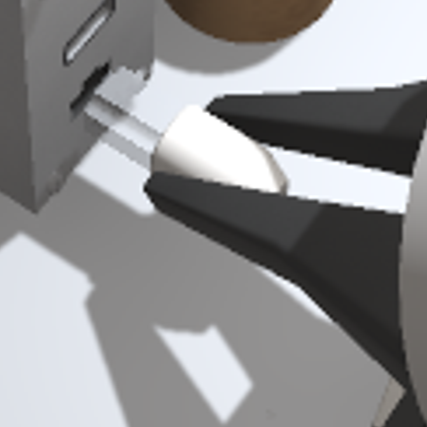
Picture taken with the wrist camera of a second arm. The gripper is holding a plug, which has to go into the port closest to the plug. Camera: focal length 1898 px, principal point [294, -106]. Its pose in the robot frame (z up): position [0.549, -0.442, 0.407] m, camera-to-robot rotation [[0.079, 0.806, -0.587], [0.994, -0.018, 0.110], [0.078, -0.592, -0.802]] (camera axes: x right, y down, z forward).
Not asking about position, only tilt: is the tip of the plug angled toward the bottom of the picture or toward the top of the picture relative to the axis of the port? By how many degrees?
0 deg
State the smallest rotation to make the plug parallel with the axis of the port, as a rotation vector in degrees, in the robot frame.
[0, 0, 0]
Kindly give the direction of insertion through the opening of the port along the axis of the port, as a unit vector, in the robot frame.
[-0.61, -0.80, 0.00]
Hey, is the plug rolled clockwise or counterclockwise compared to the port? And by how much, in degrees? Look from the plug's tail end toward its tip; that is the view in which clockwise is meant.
0 deg
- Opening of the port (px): [90, 90]
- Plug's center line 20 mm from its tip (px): [194, 153]
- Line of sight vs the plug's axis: 73 deg
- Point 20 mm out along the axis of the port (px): [182, 147]
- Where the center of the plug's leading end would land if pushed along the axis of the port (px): [90, 90]
